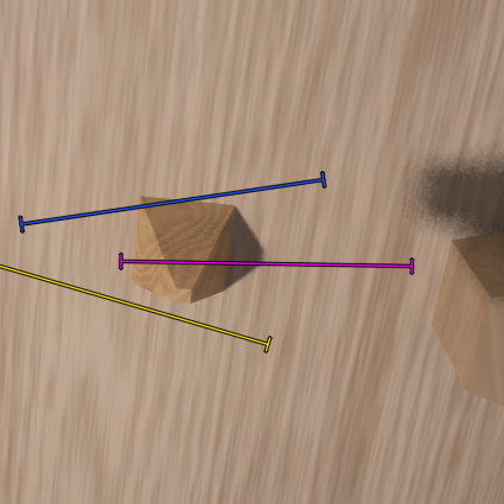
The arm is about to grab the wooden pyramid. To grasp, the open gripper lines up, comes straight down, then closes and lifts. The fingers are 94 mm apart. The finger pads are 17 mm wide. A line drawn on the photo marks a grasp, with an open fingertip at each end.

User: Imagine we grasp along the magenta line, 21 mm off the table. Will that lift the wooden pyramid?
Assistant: Yes.
